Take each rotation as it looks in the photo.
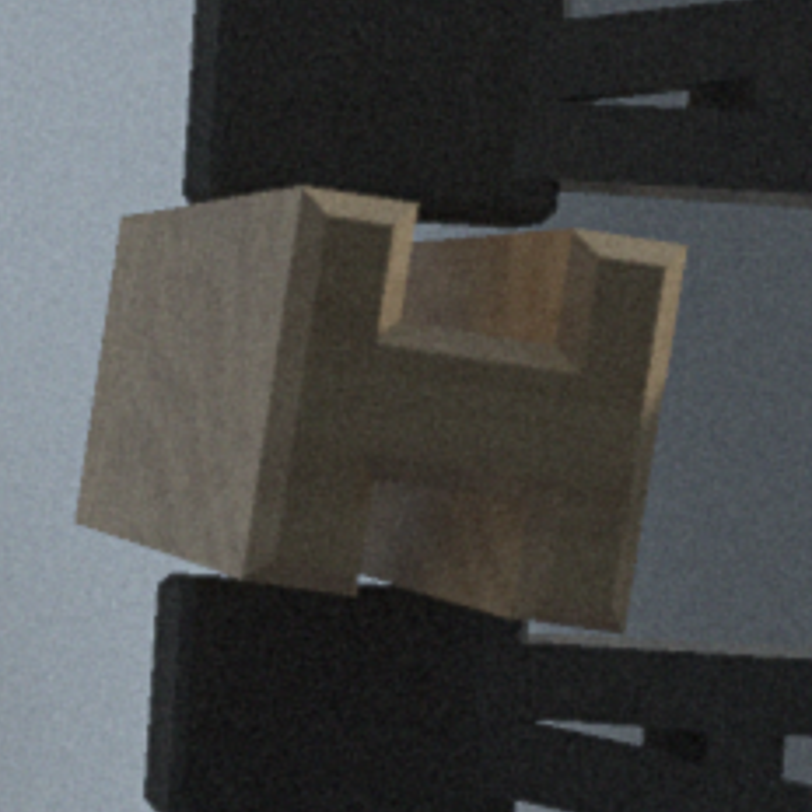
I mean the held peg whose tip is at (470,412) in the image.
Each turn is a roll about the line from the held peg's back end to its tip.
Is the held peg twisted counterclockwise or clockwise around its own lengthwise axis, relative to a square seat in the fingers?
clockwise
